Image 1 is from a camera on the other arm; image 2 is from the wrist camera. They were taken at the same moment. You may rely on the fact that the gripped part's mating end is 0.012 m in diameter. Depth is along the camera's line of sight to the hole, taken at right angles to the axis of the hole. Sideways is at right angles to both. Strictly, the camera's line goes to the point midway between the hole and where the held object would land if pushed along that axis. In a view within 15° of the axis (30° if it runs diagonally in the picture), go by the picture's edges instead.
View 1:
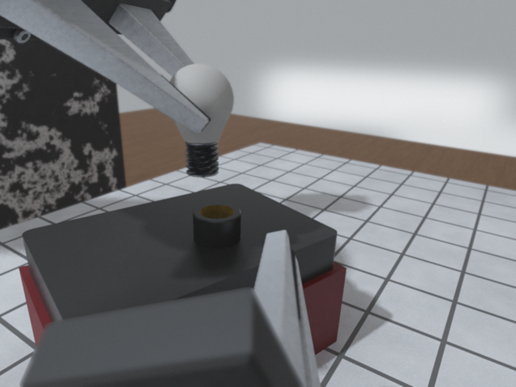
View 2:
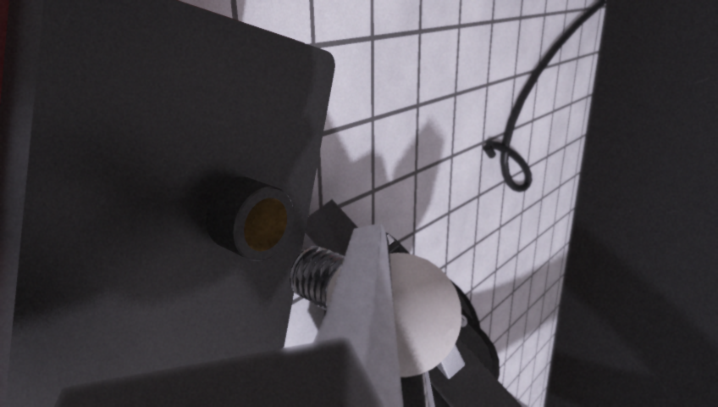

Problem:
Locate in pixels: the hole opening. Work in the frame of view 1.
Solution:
(217, 211)

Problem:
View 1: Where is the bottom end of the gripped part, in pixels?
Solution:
(202, 173)

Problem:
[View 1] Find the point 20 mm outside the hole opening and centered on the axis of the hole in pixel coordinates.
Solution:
(216, 161)

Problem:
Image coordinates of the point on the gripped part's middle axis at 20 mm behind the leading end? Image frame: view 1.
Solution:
(200, 116)

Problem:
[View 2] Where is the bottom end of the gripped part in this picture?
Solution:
(309, 270)

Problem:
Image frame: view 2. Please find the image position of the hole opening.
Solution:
(266, 224)

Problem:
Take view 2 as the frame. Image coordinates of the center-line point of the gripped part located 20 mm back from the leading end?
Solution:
(376, 302)

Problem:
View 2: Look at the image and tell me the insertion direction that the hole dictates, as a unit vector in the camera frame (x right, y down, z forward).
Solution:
[-0.75, -0.25, 0.61]

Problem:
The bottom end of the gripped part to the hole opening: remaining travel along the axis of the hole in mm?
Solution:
16.4 mm

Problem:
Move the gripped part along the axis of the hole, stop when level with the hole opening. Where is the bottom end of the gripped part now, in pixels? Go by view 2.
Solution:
(261, 248)

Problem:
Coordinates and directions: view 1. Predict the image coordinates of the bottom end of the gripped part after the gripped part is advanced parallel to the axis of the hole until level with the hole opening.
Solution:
(203, 214)

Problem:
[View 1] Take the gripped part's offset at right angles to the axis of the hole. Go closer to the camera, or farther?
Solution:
Farther.

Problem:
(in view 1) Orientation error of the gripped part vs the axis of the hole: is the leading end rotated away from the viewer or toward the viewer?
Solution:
toward

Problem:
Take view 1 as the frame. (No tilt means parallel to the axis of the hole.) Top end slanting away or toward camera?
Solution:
away

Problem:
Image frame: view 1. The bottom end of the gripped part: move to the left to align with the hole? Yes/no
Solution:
no

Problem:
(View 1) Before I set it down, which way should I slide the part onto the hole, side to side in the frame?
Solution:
Right

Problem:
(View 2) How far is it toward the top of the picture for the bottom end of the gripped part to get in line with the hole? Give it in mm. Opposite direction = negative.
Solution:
5.6
